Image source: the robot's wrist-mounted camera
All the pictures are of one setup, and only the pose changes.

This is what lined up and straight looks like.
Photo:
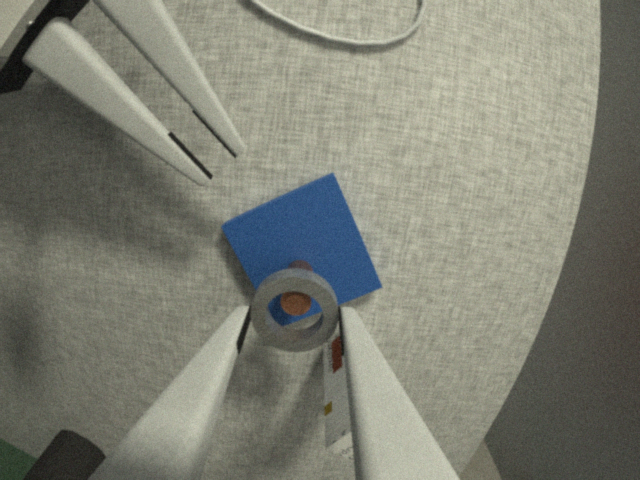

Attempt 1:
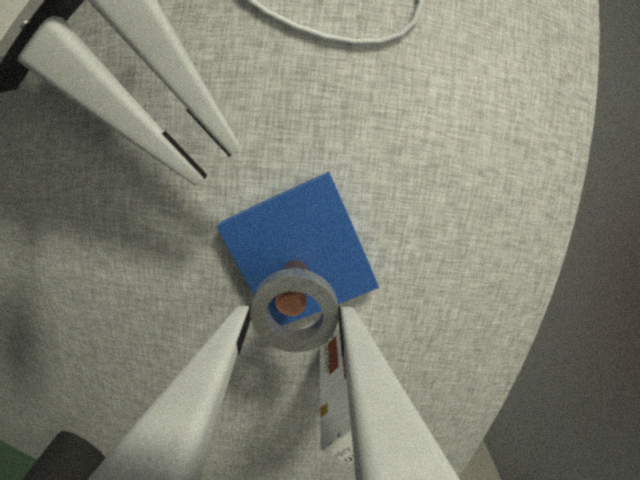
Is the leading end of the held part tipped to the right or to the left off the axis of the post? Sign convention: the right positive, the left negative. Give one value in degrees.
0
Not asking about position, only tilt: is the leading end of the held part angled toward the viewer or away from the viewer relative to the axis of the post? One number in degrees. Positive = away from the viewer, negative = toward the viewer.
0
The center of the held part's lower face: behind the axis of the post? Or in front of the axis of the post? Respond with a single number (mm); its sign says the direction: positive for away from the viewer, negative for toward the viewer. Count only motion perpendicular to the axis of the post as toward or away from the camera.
0.4

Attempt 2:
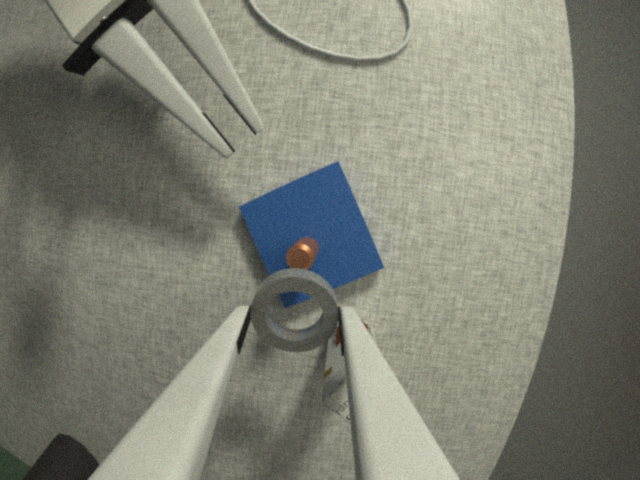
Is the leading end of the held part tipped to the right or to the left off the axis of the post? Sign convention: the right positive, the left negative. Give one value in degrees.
-4
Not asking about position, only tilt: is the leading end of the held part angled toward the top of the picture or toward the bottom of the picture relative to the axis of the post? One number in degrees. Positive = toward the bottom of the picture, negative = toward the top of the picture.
-12
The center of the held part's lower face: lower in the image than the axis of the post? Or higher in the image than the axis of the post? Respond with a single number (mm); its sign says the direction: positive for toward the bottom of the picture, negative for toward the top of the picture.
18.2

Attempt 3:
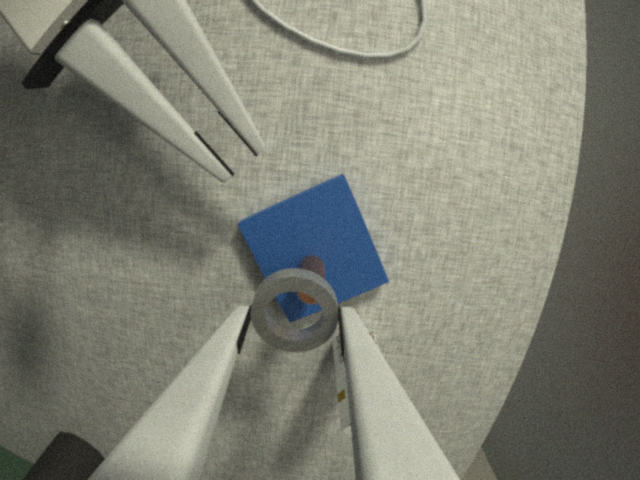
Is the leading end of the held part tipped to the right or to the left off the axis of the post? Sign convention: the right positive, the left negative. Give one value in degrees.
1
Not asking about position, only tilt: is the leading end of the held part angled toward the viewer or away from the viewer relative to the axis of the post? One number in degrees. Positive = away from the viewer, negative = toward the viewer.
-3
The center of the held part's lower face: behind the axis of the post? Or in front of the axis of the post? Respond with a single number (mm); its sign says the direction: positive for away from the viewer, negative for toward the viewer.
1.2

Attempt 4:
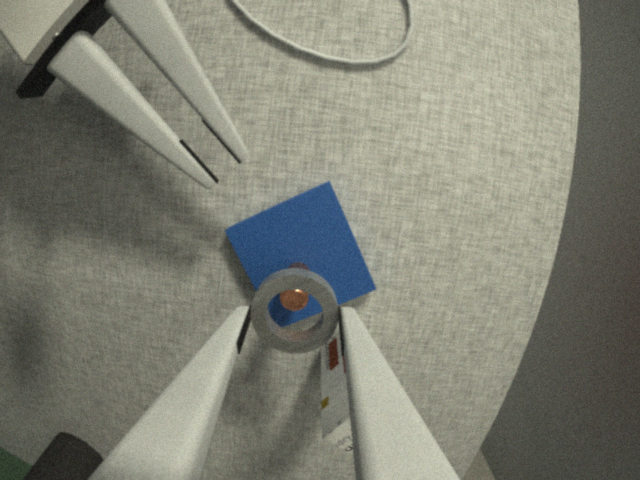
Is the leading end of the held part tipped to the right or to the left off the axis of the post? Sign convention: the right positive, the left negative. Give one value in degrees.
0
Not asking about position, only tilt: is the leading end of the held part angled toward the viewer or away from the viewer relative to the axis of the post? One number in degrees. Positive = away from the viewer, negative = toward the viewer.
0
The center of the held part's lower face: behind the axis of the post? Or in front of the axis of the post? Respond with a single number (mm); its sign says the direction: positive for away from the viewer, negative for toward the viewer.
-1.9

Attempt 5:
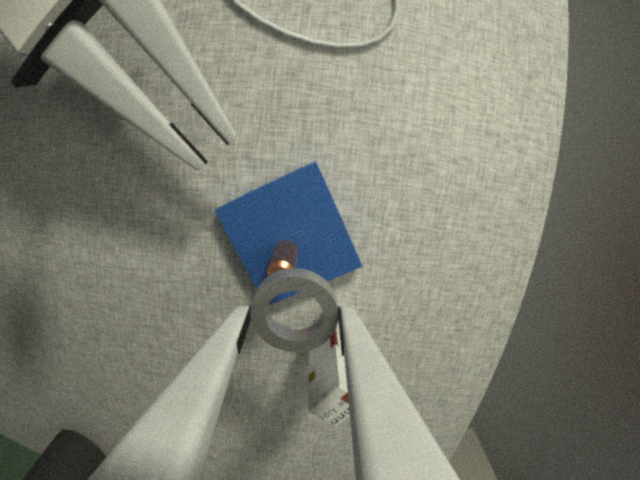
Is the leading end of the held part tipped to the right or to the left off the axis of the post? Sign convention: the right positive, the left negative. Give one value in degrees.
1
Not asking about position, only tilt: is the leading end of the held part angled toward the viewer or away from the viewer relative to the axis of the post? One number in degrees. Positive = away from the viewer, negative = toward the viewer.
-1
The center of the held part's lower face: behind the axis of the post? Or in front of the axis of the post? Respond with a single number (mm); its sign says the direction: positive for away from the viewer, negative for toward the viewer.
4.1

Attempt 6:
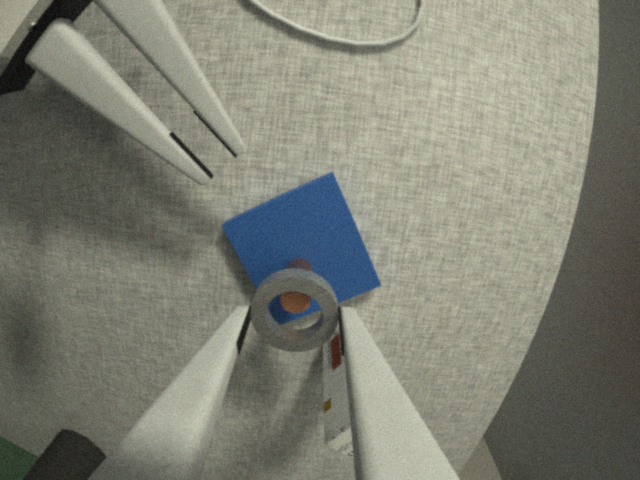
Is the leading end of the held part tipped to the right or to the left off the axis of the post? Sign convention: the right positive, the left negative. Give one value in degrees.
0
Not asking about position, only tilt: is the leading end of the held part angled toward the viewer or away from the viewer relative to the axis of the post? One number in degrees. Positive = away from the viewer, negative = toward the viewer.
0
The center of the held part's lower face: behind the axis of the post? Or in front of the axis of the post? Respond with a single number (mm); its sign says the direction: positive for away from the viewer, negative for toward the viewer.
-0.1

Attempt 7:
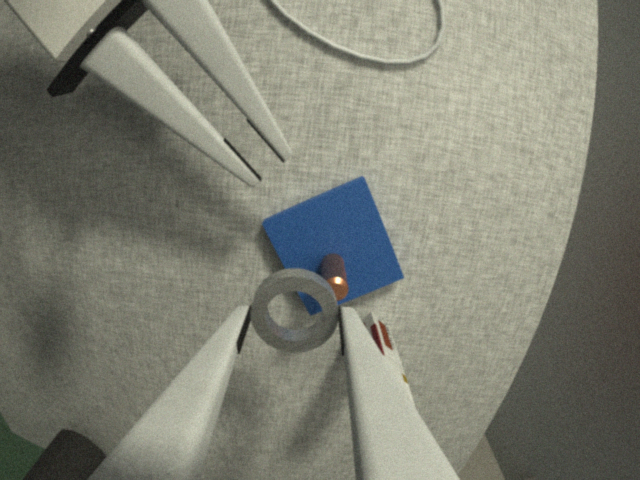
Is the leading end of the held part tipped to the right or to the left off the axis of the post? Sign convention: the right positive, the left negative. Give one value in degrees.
-2
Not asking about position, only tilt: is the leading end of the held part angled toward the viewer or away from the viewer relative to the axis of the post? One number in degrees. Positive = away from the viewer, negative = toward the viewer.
1
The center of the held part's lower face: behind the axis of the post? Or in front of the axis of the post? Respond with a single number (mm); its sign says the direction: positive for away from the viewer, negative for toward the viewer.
-4.4
